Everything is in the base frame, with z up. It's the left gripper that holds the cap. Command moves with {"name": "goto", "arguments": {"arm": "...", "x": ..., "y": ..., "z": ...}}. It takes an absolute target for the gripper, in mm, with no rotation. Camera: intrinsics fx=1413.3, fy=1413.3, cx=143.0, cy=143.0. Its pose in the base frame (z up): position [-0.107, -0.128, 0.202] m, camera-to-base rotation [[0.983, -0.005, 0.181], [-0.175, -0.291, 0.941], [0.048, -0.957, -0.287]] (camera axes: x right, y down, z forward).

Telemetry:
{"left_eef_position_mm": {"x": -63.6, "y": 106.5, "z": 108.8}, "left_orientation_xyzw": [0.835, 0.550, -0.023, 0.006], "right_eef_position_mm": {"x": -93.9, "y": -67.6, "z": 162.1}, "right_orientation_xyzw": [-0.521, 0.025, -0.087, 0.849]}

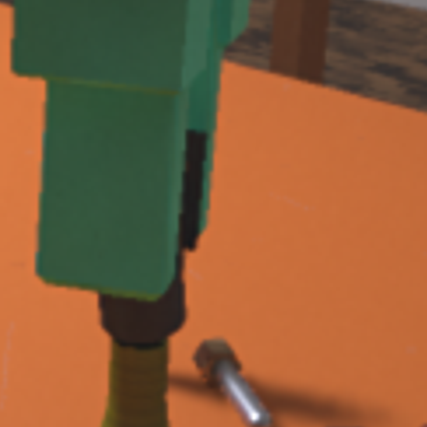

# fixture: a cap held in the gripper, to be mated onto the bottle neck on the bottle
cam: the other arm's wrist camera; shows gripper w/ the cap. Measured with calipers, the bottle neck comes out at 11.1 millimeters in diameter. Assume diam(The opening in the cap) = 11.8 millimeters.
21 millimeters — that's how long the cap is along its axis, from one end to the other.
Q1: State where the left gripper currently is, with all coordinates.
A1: {"x": -63.6, "y": 106.5, "z": 108.8}
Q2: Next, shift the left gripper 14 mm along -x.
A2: {"name": "goto", "arguments": {"arm": "left", "x": -77.6, "y": 106.5, "z": 108.8}}
